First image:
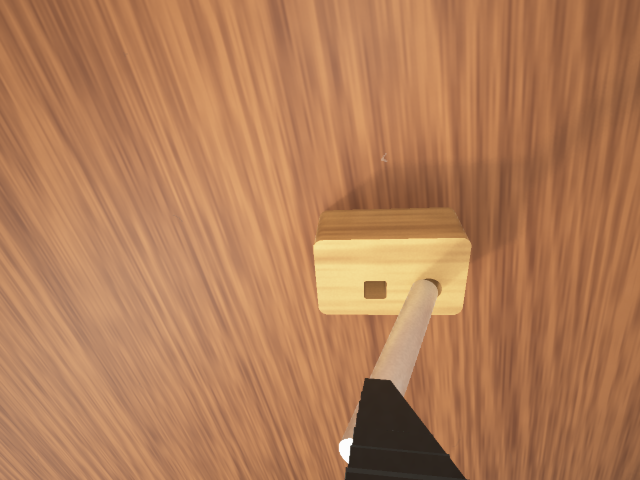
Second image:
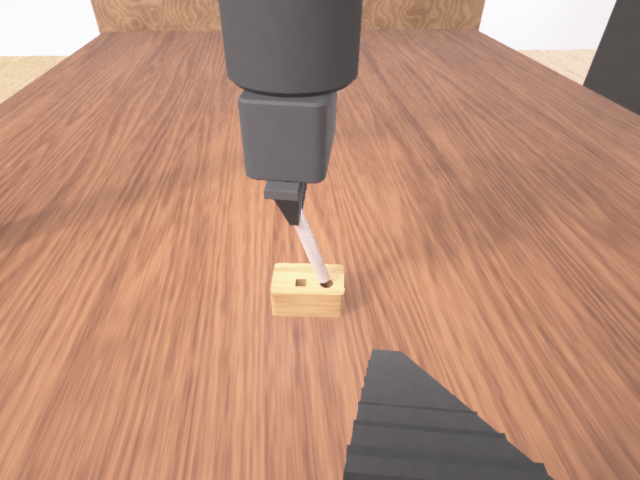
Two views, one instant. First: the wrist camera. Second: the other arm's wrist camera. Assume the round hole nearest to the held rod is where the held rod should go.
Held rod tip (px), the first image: (424, 291)
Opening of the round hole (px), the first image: (427, 289)
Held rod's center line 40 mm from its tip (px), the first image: (395, 364)
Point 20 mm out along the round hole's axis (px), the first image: (437, 327)
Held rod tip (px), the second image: (324, 278)
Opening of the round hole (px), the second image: (326, 283)
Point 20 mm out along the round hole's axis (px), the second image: (326, 263)
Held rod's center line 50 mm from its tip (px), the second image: (301, 224)
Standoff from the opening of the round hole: 3.0 mm
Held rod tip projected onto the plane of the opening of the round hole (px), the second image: (324, 281)
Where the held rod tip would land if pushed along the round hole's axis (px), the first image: (423, 286)
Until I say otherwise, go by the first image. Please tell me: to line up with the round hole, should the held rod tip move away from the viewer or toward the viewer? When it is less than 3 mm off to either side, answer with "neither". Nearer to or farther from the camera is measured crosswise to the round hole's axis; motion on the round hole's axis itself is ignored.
neither
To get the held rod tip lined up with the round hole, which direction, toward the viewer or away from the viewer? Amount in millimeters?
Away, 2.0 mm
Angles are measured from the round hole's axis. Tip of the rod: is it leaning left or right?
Right.
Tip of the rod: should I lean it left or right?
Left.
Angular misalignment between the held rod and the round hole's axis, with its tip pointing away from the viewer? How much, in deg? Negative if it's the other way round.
10
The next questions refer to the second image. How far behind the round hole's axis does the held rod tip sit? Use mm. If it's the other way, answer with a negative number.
1.6
